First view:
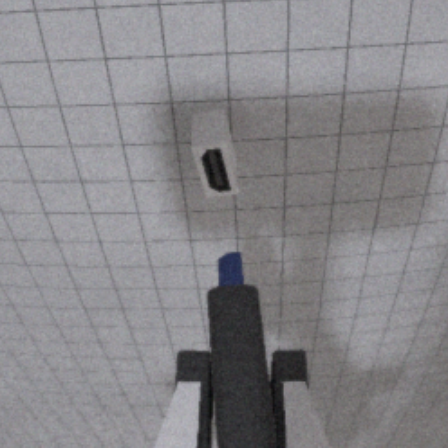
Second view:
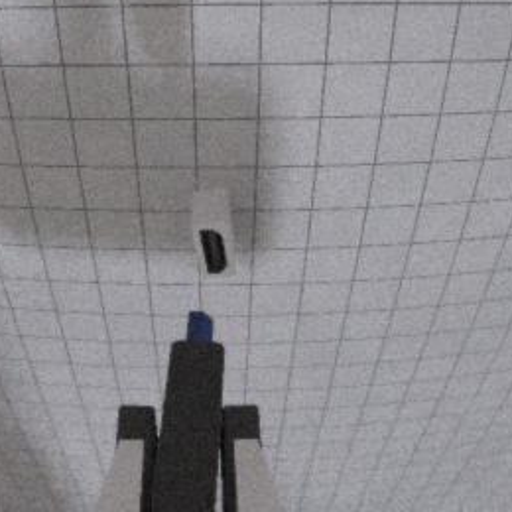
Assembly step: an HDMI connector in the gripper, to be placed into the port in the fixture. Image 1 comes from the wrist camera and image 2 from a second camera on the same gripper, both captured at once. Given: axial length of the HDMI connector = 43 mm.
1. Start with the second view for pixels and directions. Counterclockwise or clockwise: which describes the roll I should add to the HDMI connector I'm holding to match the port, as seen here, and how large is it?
Counterclockwise, 8.7°.

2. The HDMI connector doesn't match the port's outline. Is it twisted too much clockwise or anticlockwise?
clockwise

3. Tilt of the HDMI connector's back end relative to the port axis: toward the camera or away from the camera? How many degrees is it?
2.3° toward

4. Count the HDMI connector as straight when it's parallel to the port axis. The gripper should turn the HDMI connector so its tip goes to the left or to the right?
So the tip goes to the left.

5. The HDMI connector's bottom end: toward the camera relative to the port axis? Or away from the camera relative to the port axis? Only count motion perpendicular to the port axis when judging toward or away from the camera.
Toward
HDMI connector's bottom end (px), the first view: (229, 270)
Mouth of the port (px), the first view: (215, 171)
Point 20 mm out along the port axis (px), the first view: (216, 244)
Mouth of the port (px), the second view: (214, 252)
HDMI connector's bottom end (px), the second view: (201, 334)
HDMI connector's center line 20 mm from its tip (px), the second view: (193, 423)
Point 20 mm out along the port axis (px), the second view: (213, 325)
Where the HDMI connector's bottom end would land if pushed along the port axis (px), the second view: (203, 242)
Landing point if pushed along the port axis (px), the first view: (226, 180)
